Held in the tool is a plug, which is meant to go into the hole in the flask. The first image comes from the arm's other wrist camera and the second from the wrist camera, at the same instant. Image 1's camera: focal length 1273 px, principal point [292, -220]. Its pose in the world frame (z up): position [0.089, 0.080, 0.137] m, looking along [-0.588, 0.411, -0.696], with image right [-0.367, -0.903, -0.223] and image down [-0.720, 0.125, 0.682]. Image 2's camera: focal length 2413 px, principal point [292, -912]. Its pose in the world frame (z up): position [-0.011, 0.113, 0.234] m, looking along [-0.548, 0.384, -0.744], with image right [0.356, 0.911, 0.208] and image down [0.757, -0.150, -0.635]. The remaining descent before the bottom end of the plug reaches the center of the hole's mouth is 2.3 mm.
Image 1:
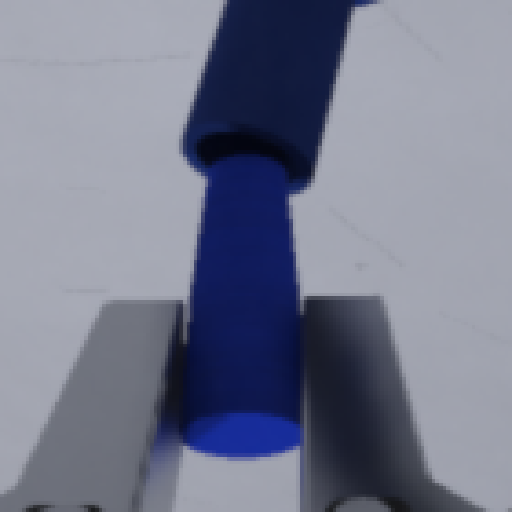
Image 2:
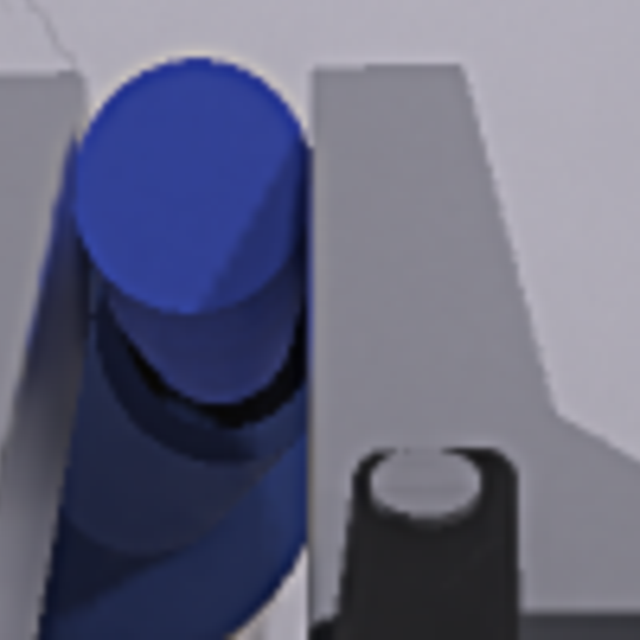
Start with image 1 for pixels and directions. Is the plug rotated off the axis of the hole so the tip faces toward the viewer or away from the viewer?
Away
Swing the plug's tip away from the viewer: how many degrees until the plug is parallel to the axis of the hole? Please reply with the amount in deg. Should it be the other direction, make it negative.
-2.5
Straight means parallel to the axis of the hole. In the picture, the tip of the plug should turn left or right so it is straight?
right
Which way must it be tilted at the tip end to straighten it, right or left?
right
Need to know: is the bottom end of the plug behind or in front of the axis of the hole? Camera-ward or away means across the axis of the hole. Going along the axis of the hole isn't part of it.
In front
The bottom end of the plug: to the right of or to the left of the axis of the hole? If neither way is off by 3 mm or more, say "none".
none
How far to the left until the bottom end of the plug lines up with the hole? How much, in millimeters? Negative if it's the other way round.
0.5
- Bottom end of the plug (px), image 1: [246, 175]
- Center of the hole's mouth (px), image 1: [246, 160]
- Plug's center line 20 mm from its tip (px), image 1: [244, 335]
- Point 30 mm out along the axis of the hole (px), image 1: [179, 400]
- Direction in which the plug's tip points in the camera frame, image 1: [-0.01, -0.70, 0.72]
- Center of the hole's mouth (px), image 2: [222, 317]
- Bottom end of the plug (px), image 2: [218, 320]
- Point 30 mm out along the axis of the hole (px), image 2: [318, 186]
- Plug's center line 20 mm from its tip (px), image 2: [203, 235]
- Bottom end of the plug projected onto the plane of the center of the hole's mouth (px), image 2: [212, 329]
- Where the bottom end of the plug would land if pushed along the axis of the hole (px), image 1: [251, 158]
